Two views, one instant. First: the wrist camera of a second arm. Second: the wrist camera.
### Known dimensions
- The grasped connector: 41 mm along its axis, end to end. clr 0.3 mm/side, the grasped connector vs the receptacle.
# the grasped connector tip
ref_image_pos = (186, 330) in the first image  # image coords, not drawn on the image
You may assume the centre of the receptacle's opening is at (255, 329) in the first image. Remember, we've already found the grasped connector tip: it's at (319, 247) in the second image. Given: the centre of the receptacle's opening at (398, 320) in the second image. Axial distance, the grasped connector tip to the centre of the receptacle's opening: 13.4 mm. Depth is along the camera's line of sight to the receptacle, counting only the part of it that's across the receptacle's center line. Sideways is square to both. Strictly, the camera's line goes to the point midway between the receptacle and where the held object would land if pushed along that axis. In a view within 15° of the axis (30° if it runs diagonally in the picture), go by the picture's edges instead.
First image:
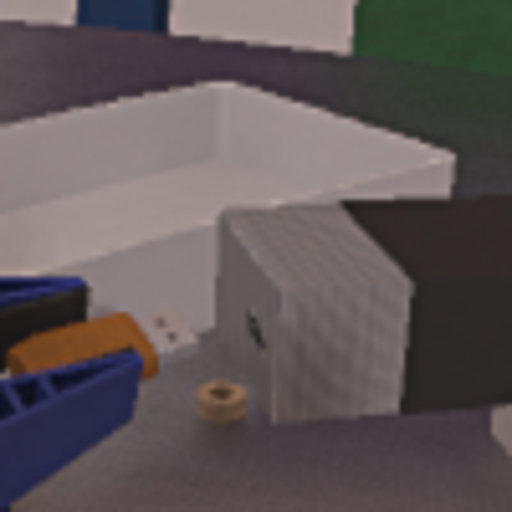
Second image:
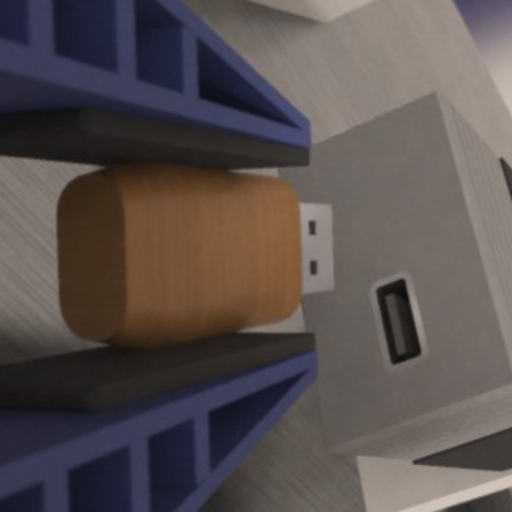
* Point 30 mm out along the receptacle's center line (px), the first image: (121, 340)
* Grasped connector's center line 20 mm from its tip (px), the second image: (232, 251)
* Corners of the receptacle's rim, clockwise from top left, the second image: (375, 288), (404, 277), (422, 354), (391, 366)
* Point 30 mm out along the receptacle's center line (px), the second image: (281, 268)
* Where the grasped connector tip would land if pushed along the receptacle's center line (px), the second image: (365, 271)
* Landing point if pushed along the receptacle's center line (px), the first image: (243, 326)

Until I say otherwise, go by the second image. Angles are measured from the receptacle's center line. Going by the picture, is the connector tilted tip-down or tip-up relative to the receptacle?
tip-up

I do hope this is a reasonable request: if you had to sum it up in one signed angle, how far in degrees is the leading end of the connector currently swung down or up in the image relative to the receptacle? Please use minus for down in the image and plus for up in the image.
+15°

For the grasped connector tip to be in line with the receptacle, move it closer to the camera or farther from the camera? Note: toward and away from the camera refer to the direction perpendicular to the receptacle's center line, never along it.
Closer

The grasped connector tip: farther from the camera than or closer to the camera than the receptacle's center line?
Farther

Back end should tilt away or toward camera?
away

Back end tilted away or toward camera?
toward

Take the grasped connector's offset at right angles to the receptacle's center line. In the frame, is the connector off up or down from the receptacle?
up

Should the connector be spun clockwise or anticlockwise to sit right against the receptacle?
anticlockwise

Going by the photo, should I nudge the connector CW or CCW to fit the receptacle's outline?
Nudge it 20° CCW.

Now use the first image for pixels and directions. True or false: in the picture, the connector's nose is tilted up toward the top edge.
True

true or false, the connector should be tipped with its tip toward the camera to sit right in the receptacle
true

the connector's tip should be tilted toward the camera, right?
yes
